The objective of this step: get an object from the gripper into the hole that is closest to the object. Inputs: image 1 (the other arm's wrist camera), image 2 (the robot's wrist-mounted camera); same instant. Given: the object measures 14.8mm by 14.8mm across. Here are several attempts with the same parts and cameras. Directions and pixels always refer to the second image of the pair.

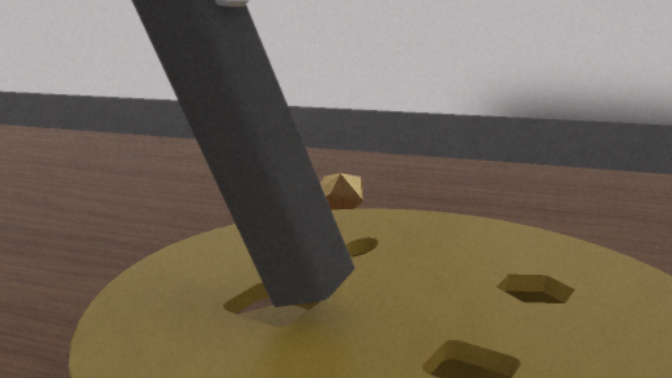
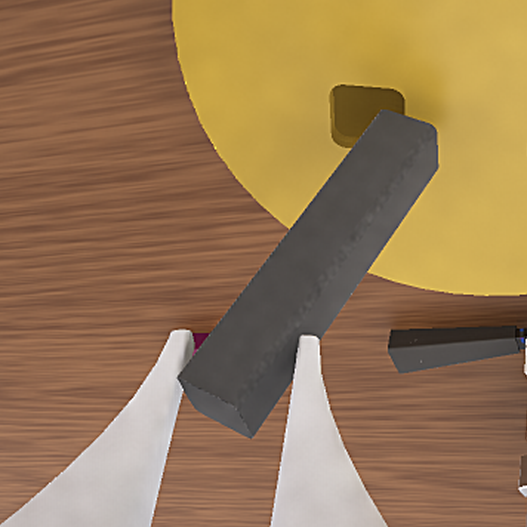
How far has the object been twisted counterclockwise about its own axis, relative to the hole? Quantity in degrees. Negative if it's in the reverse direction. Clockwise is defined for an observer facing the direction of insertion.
+3
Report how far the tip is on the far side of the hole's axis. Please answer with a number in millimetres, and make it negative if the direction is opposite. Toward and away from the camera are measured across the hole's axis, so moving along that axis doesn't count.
-2
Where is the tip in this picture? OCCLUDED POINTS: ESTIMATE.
(409, 140)
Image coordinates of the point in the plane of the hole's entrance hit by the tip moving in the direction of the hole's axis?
(413, 122)

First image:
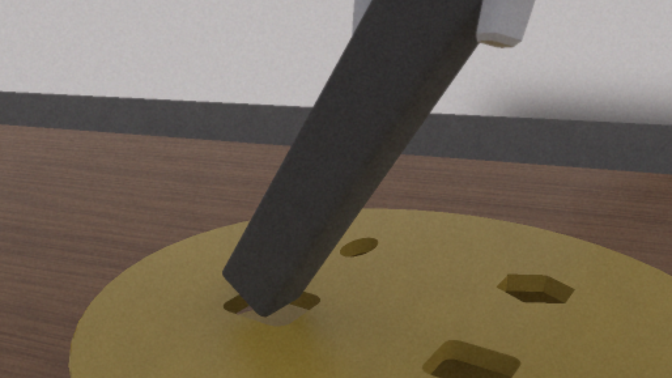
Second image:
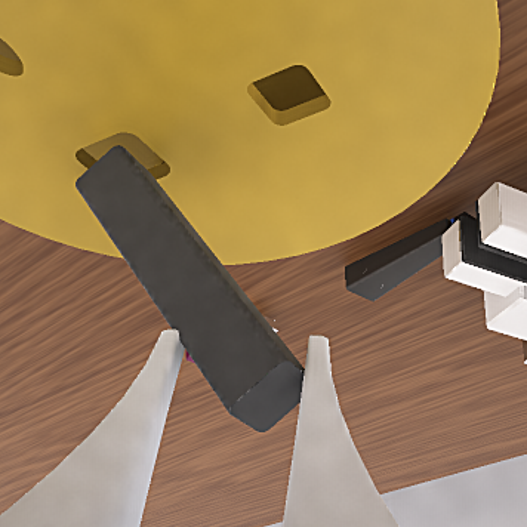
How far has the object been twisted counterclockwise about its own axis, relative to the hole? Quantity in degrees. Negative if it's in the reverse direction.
-3
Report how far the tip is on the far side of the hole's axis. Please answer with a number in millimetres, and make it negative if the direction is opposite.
+2
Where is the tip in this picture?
(114, 180)
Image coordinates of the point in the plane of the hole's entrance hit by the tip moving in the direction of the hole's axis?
(115, 167)

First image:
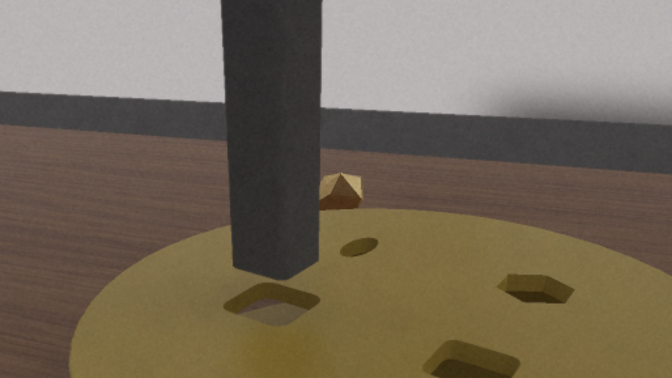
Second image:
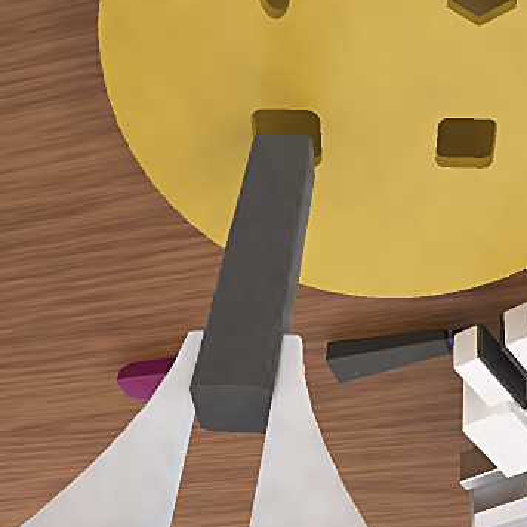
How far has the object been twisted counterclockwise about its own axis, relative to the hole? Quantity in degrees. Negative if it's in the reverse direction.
0
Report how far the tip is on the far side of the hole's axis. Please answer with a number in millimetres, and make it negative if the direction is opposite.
-1
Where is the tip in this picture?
(284, 158)
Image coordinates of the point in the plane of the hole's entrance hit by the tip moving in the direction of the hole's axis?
(289, 136)

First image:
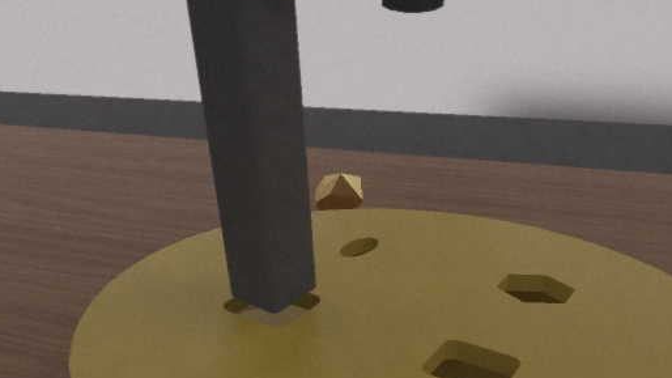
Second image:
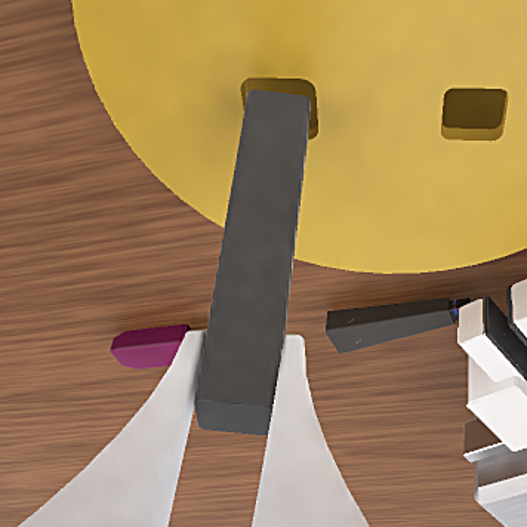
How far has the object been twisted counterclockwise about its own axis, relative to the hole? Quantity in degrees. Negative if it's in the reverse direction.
-8
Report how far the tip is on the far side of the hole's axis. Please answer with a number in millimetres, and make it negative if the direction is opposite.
-1
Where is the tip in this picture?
(278, 115)
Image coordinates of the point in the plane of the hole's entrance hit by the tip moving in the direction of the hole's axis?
(280, 107)

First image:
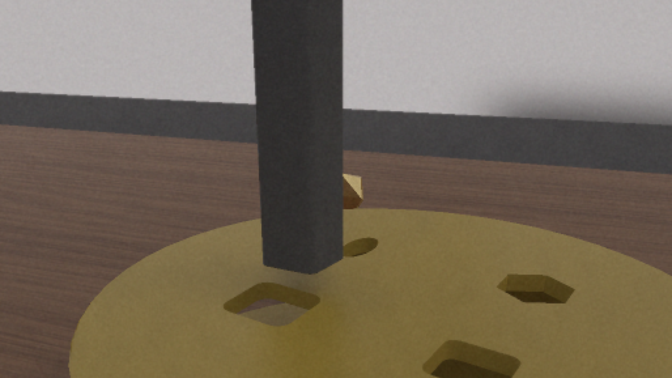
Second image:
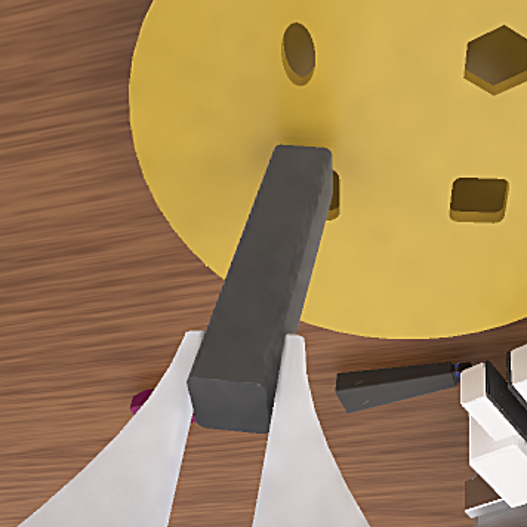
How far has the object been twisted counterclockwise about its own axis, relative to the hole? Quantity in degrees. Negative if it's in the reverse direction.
+1
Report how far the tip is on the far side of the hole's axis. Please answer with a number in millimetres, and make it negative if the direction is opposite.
-12
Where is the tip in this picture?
(304, 171)
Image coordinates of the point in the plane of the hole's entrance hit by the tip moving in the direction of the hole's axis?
(306, 157)

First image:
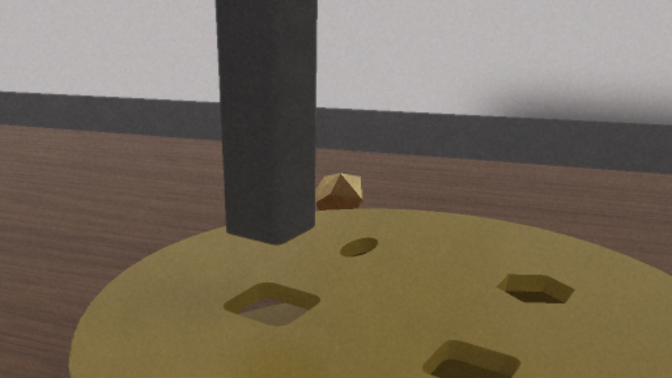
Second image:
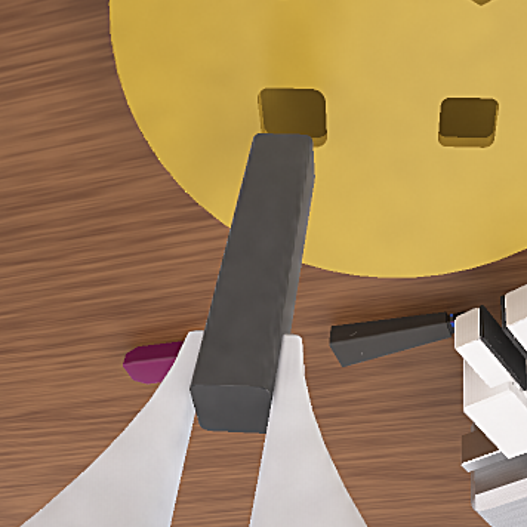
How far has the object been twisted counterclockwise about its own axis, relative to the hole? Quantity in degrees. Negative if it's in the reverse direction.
0
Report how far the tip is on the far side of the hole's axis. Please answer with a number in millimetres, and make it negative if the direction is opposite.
0
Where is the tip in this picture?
(284, 158)
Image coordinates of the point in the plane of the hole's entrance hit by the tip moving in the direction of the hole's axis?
(292, 118)
